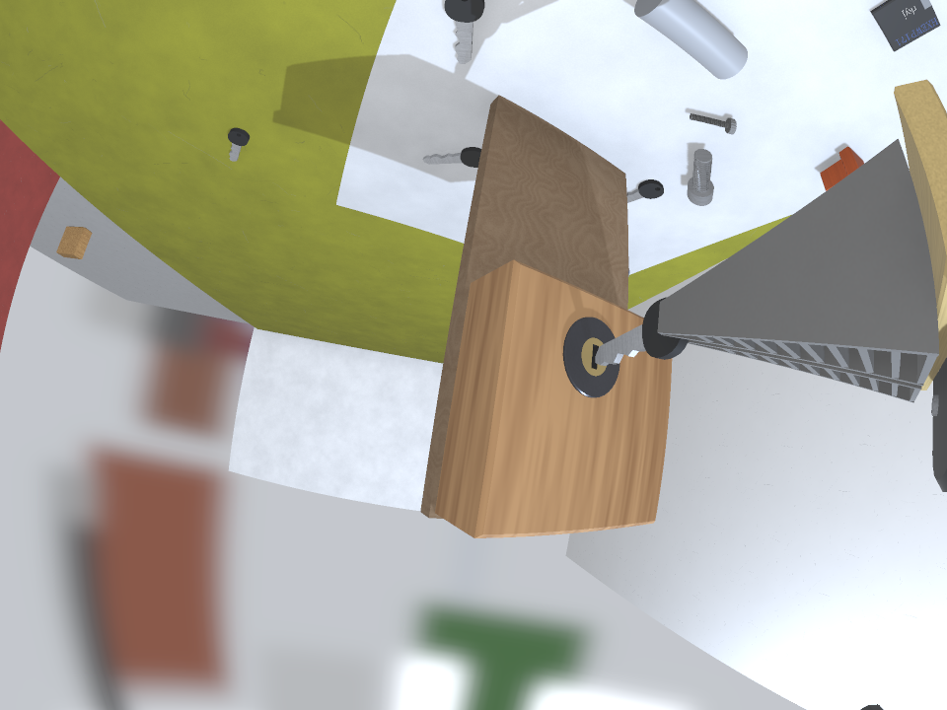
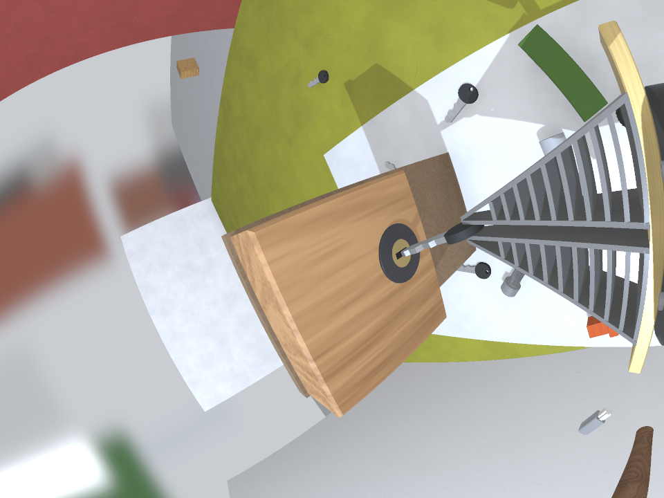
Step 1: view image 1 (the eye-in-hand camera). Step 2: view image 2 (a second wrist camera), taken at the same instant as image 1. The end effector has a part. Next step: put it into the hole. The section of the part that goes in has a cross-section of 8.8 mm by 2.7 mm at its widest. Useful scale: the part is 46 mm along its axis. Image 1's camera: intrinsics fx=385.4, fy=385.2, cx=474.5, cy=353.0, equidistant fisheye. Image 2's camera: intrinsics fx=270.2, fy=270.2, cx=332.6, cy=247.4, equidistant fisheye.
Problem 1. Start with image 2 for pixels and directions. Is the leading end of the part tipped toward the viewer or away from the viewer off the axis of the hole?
Toward

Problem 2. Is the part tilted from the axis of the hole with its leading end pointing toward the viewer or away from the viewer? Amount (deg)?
Toward, 2°

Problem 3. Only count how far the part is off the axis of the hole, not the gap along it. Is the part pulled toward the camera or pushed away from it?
pulled

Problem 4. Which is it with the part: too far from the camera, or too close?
Too close to the camera, 2 mm.

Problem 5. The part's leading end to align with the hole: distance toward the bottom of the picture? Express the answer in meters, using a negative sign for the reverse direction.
0.000
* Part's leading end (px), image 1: x=598, y=360
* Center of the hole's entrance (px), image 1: x=595, y=356
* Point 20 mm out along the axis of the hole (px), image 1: x=635, y=351
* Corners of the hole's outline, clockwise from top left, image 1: x=593, y=344, x=598, y=346, x=596, y=369, x=591, y=367
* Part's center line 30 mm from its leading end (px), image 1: x=651, y=335
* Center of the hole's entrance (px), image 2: x=401, y=253
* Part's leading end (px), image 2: x=403, y=253
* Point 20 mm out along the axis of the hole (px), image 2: x=432, y=251
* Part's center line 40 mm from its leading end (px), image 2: x=470, y=227
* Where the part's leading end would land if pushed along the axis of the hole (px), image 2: x=399, y=253
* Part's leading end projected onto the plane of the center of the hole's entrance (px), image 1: x=593, y=360
